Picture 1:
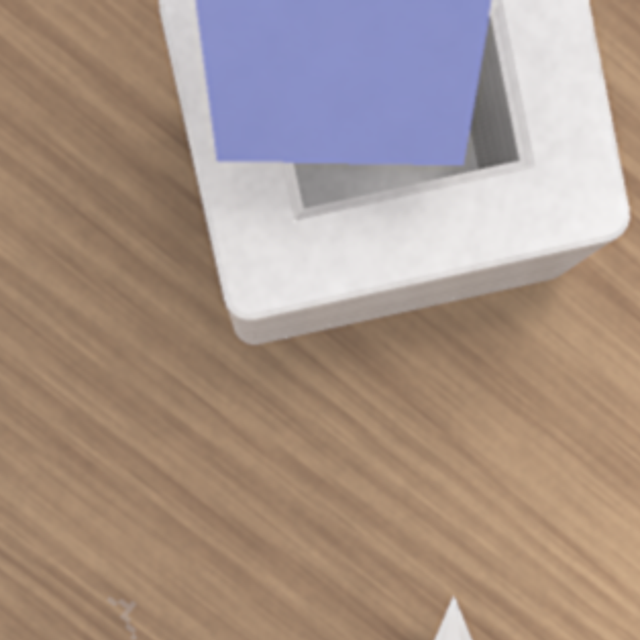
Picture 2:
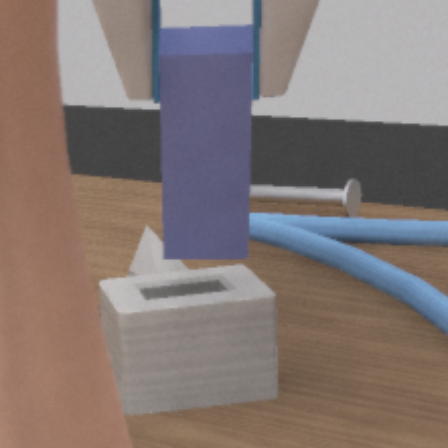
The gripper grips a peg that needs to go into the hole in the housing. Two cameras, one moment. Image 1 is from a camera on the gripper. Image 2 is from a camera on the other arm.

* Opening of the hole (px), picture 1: [397, 110]
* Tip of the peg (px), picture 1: [341, 95]
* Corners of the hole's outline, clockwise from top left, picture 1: [272, 61], [492, 12], [522, 158], [303, 206]
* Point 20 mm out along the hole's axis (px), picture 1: [427, 21]
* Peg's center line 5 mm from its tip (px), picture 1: [342, 47]
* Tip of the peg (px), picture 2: [205, 243]
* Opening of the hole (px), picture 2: [184, 286]
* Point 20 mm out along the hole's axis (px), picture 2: [179, 189]
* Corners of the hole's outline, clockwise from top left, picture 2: [138, 284], [218, 275], [231, 289], [148, 298]
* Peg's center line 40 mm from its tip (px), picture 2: [206, 66]
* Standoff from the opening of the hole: 8.4 mm
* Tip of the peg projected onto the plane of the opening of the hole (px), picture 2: [207, 284]
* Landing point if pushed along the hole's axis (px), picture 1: [335, 126]

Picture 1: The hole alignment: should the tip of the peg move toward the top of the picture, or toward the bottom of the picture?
Up

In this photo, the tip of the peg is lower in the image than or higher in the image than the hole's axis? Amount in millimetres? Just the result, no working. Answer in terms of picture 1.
Lower, 1.2 mm

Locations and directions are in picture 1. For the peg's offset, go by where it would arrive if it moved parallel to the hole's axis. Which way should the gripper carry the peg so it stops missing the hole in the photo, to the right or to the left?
It should carry it to the right.

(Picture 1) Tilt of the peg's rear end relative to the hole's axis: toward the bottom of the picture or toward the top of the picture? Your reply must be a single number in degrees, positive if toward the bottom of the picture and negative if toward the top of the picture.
-21

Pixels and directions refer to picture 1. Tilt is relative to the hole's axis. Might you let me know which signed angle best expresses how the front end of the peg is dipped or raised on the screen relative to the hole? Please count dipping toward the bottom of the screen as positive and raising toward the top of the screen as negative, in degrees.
+21°

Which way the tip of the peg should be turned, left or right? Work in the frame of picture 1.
It should be turned to the left.

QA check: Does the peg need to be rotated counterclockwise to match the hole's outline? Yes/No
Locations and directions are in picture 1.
Yes

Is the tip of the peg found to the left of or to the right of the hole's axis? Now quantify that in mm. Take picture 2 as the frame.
Right, 4.6 mm
